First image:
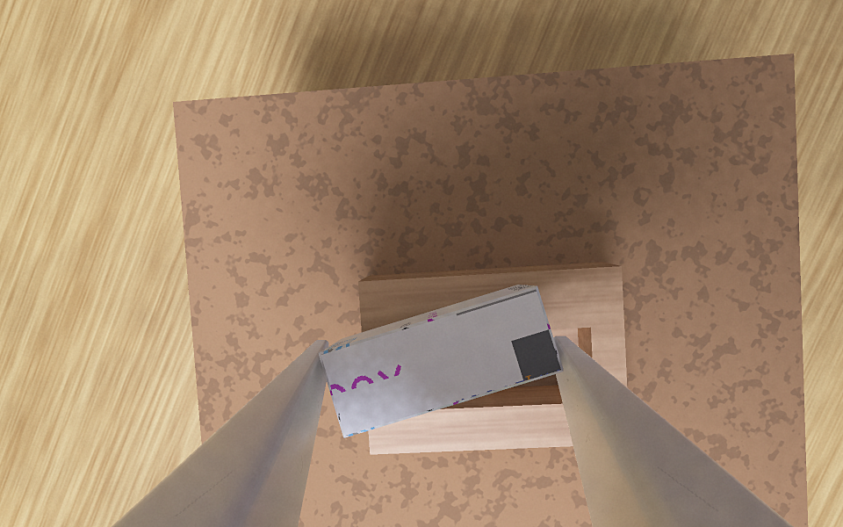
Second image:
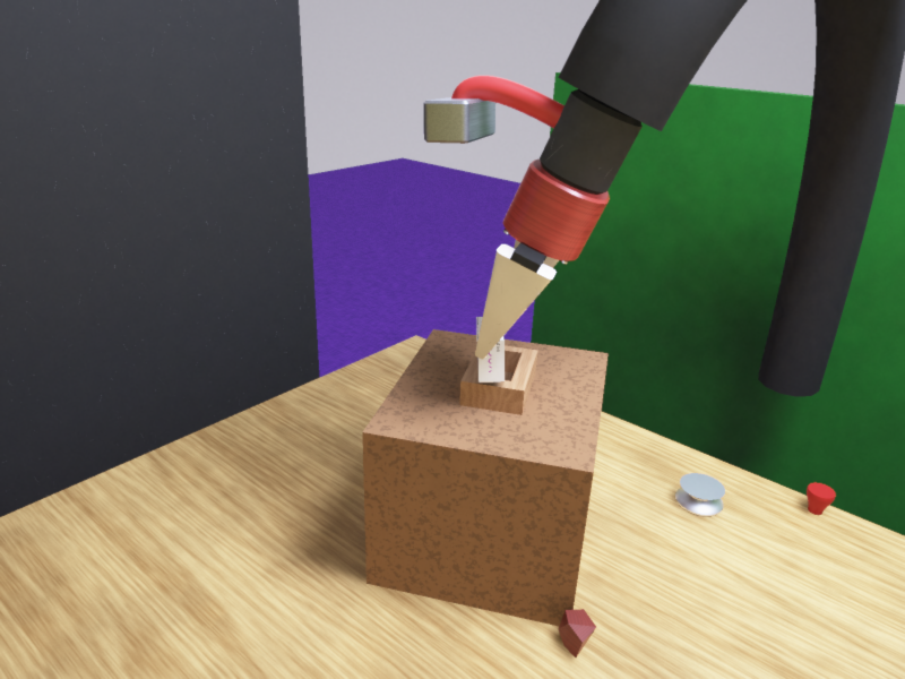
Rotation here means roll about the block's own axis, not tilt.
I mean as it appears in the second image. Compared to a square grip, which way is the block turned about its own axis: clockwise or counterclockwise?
counterclockwise

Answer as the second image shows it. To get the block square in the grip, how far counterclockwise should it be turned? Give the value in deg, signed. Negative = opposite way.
-16
